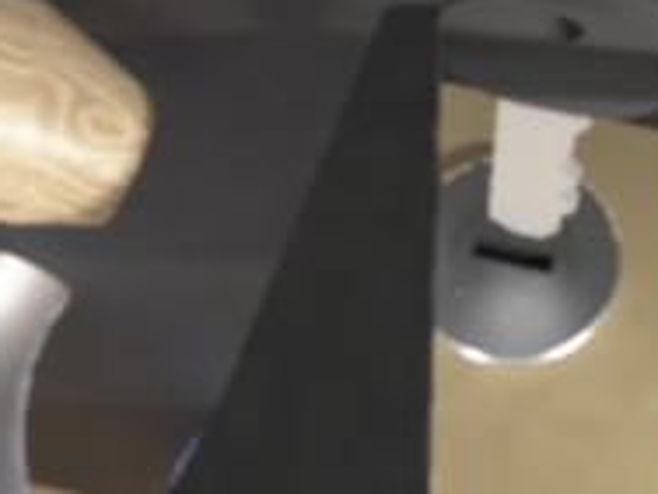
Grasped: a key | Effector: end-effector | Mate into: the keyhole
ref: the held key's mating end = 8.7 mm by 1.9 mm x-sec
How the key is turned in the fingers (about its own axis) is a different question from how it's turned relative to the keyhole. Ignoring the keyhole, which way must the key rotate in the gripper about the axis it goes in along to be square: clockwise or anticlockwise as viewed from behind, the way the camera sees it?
anticlockwise
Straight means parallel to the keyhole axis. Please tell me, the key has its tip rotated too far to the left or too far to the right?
Too far to the left.
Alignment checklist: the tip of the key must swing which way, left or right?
right
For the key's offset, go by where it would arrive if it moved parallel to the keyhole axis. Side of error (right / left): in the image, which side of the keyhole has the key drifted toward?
Right
